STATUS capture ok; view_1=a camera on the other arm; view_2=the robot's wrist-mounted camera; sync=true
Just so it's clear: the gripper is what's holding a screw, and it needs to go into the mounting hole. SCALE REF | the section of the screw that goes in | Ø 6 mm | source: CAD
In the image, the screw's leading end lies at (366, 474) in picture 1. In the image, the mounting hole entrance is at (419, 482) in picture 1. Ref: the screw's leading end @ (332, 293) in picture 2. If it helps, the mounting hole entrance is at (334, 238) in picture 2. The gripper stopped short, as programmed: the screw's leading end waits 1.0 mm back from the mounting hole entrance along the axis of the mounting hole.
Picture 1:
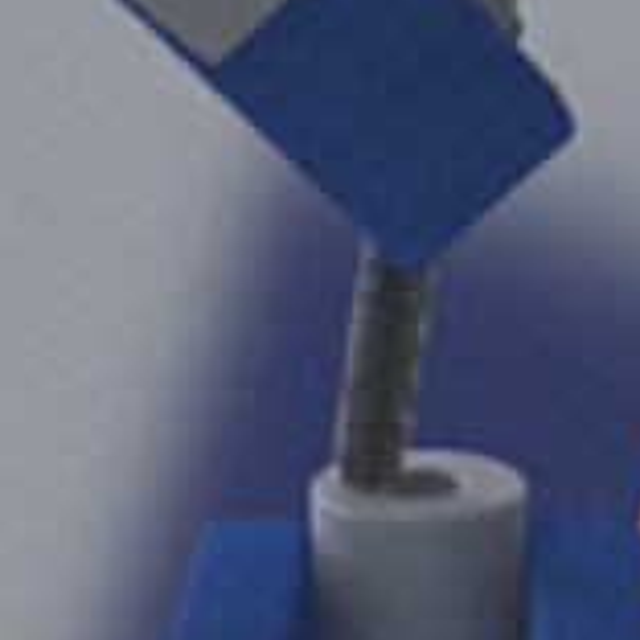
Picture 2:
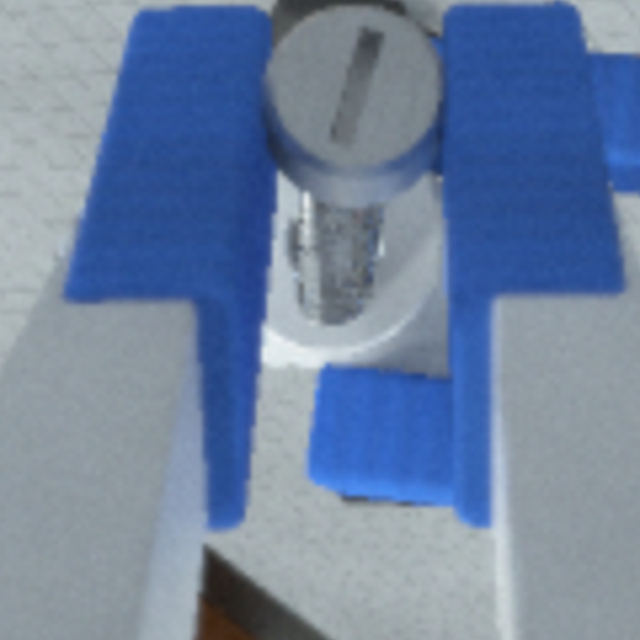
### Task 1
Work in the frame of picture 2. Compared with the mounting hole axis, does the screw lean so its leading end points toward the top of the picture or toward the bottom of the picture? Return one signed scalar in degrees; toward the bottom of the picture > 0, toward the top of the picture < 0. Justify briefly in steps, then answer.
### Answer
Leading end at (332, 293)
30 mm back along its center line: (347, 166)
If it were straight, that would be at (204, 214)
The difference has a component of 45.9 px toward the top of the picture
At about 14.88 px/mm, that's 45.9 / 14.88 = 3.1 mm
Its rear end leans asin(3.1 / 30) = 6° that way, so its leading end points toward the bottom of the picture
Answer: 6
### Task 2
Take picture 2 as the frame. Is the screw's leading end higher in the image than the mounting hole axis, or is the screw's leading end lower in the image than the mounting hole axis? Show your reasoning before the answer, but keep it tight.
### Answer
Leading end at (332, 293), mounting hole at (334, 238)
Gap along the axis ≈ 1.0 mm
Pushed straight in, it lands at (335, 295)
Its miss has a component of 56.7 px toward the bottom of the picture
Scale that way ≈ 12.68 px/mm
Offset = 56.7 / 12.68 = 4.5 mm
Answer: lower
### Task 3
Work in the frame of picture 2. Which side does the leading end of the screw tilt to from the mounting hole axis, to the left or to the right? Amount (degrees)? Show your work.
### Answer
Leading end at (332, 293)
30 mm back along its center line: (347, 166)
If it were straight, that would be at (204, 214)
The difference has a component of 134.4 px to the right
At about 14.29 px/mm, that's 134.4 / 14.29 = 9.4 mm
Its rear end leans asin(9.4 / 30) = 18° that way, so its leading end points to the left
Answer: left, 18 degrees
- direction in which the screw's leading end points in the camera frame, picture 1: [-0.15, 0.84, 0.51]
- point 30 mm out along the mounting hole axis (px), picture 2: (208, 151)
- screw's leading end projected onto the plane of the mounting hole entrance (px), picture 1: (366, 485)
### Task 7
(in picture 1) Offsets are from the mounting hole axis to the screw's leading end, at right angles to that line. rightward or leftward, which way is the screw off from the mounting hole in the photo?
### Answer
leftward
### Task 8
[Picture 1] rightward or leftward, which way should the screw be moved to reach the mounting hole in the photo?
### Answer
rightward
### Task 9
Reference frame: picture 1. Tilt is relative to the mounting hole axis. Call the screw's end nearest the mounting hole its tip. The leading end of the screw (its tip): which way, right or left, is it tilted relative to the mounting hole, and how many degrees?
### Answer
Left, 8°
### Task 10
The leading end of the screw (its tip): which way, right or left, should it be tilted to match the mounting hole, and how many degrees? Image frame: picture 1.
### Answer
Right, 8°
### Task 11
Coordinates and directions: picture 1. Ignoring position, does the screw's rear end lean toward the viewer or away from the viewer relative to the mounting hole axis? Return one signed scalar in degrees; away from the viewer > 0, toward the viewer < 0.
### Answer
-18
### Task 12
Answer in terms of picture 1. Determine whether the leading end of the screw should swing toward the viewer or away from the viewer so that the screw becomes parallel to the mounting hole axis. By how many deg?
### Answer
toward, 18 degrees
